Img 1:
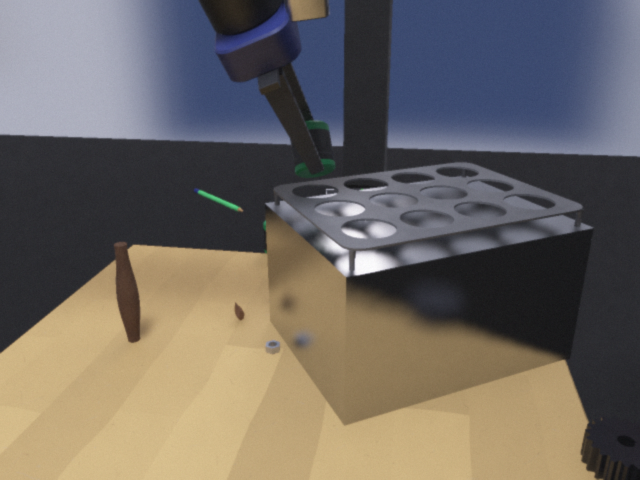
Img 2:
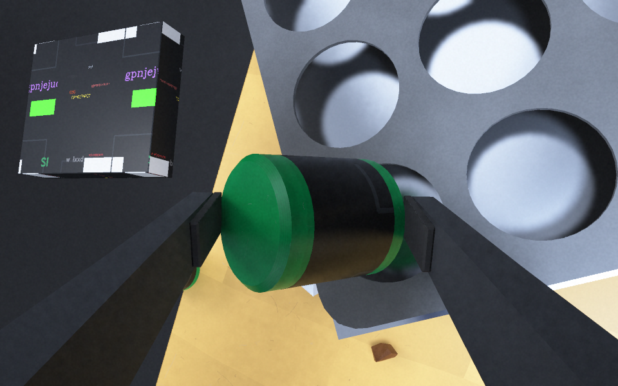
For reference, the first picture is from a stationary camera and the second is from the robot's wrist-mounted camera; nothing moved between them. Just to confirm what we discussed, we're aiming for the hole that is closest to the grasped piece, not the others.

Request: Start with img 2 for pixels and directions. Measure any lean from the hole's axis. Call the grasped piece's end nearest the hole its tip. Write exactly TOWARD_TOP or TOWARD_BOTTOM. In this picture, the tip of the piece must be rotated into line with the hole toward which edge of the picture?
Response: TOWARD_BOTTOM
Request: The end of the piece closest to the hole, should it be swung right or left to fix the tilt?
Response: It should be swung left.
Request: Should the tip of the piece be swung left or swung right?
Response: It should be swung left.
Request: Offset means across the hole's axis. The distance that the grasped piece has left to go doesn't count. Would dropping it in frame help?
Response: Yes
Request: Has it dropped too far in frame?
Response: No
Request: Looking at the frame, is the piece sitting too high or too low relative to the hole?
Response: Too high
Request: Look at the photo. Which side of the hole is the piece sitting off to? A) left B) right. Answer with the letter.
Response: A
